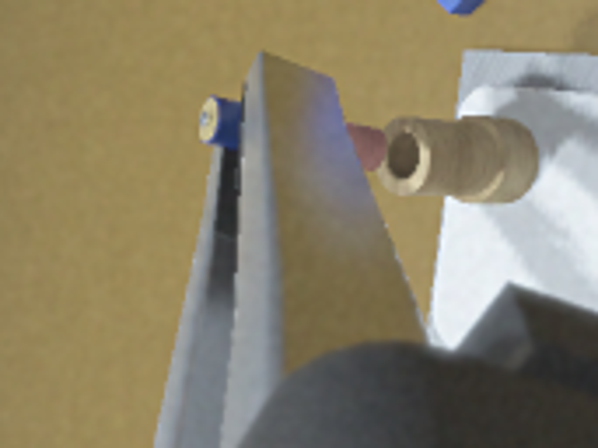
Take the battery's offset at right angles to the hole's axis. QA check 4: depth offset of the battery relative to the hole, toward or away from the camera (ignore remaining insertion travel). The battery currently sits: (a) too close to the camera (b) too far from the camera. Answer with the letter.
b

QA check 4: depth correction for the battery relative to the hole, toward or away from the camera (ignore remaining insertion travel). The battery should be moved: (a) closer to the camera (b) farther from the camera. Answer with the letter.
a

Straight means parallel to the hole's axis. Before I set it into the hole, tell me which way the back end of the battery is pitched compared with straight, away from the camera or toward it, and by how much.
Away from the camera by 7°

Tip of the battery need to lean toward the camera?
No

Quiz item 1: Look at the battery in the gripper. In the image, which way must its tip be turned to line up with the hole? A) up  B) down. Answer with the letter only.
A

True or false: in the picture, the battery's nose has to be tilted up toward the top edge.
True
